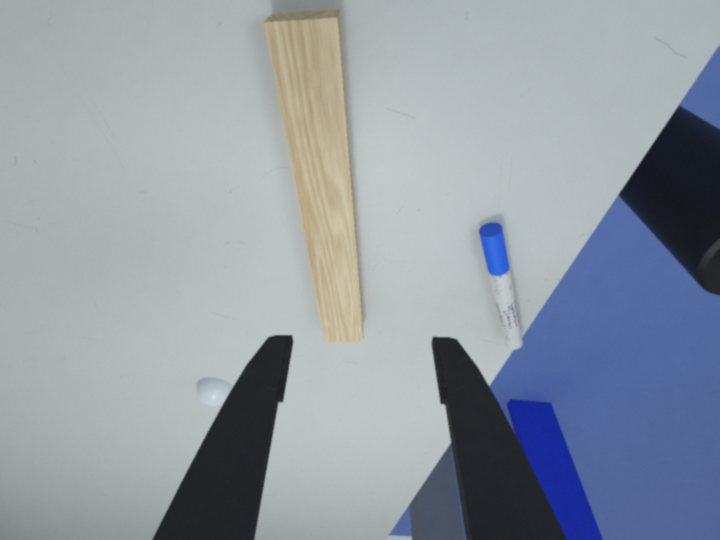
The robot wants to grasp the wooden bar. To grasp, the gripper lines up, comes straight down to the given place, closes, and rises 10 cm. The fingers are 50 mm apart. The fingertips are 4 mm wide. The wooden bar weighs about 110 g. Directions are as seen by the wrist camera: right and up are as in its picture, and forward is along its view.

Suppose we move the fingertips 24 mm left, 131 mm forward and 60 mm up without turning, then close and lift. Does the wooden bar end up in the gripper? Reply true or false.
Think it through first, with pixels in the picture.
Open fingertips: [291, 218] and [363, 219]
Their height above the table: 11 mm
Way in: clear.
The fingers overlap it by 11 mm from their tips.
Width at the pads: 34 mm
Once gripped, the pads press on it head-on.
Weight: about 110 g
Center of mass: [330, 221], 2 mm horizontally from the middle of where it's gripped
The pads can hold that.
Answer: true
